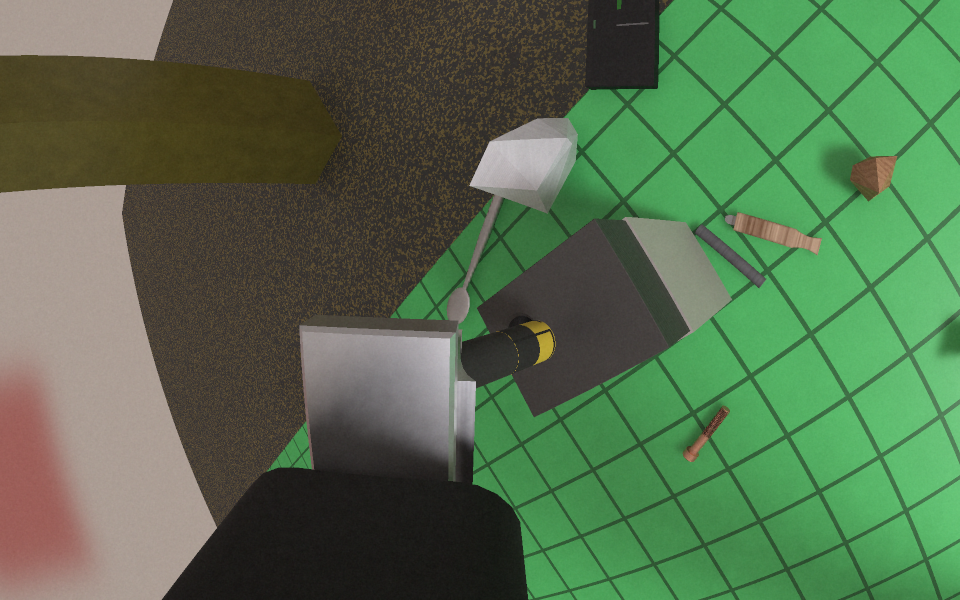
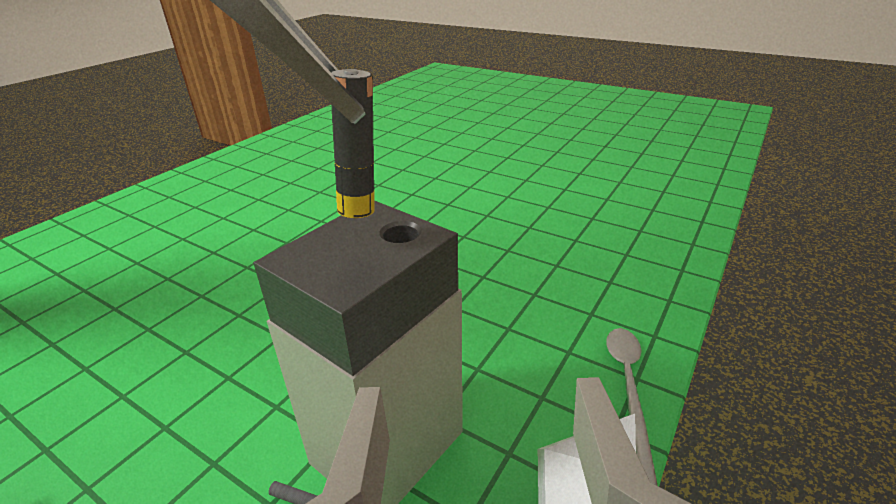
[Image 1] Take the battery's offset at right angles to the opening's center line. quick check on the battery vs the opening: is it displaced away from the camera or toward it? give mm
toward the camera, 21.7 mm
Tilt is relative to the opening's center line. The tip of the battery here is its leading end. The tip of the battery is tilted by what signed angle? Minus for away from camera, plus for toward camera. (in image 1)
+5.9°
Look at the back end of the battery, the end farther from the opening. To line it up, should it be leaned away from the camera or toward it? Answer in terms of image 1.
Toward it
